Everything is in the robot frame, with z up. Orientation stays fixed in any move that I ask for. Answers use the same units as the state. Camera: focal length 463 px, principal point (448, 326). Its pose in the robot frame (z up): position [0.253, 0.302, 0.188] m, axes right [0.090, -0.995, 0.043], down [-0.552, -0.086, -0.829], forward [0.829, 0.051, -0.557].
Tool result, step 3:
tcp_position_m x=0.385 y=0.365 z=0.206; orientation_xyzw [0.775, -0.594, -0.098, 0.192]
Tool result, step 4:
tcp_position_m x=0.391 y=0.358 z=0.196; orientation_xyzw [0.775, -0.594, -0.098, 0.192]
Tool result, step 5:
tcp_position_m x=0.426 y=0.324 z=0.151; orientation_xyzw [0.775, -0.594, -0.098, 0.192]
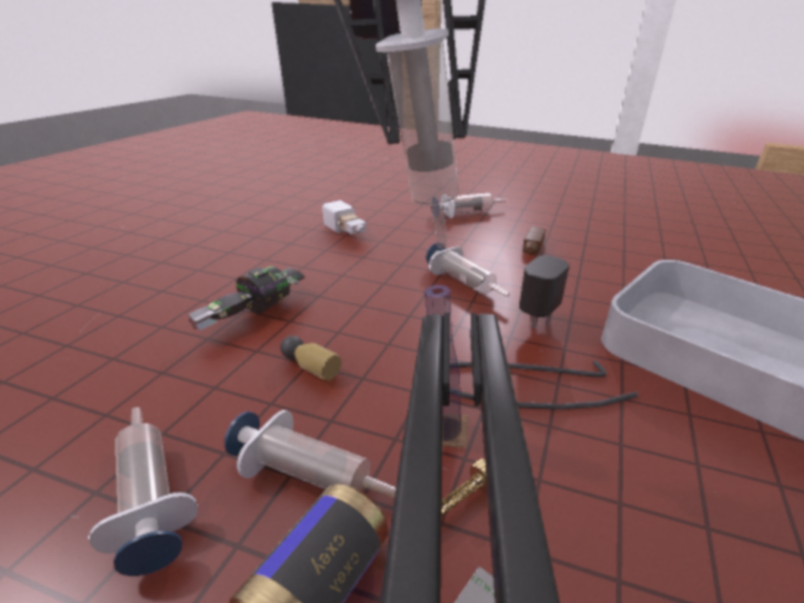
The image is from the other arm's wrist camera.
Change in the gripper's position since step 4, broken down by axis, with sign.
x=0.035 y=-0.034 z=-0.045
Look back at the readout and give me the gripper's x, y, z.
x=0.426 y=0.324 z=0.151
